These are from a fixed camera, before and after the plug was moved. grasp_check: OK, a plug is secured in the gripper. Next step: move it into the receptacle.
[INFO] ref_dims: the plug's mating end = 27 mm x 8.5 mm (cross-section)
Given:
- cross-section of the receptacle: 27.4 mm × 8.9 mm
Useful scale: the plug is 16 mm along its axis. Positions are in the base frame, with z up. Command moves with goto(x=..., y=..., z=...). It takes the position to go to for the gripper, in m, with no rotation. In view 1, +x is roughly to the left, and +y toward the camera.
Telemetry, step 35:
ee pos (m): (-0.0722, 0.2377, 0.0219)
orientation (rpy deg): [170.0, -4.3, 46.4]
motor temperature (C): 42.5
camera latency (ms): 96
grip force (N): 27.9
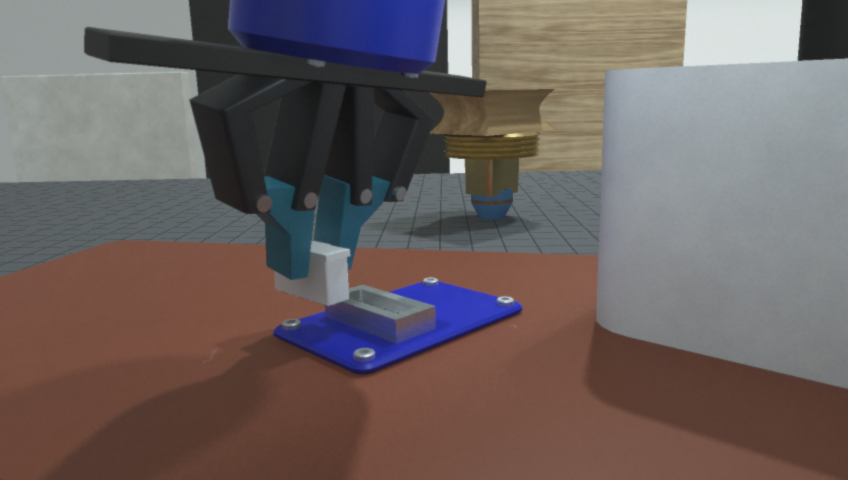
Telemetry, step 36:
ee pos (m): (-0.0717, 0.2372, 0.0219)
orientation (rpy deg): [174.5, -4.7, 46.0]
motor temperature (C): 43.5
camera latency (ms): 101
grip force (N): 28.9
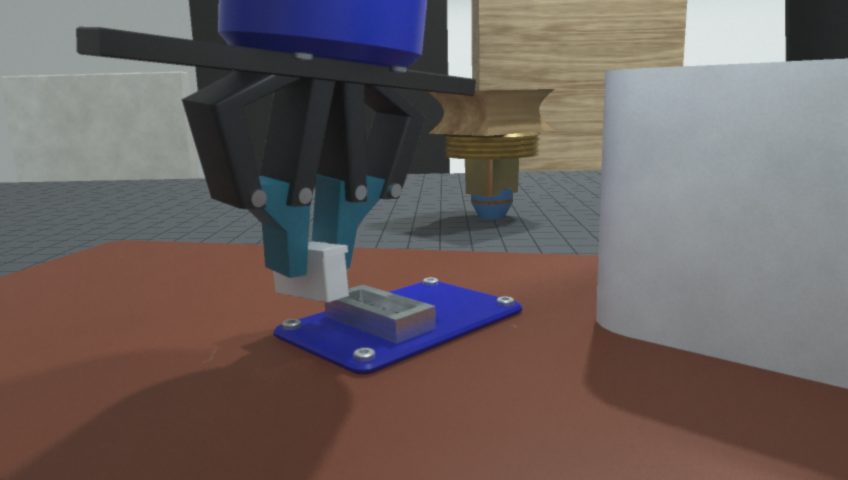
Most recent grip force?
28.9 N

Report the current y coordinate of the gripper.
0.2372 m

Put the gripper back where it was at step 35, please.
goto(x=-0.0722, y=0.2377, z=0.0219)
